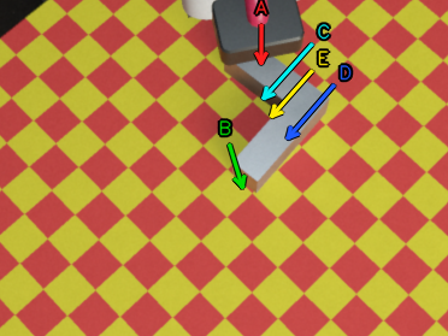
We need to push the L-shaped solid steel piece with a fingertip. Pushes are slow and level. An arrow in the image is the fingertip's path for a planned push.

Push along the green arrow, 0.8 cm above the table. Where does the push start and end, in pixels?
From (229, 144) to (242, 186)

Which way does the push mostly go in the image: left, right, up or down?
down

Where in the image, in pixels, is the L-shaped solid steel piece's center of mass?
(273, 111)

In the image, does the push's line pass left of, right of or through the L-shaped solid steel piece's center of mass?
Left of it

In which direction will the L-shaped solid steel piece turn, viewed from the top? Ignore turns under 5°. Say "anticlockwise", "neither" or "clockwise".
anticlockwise
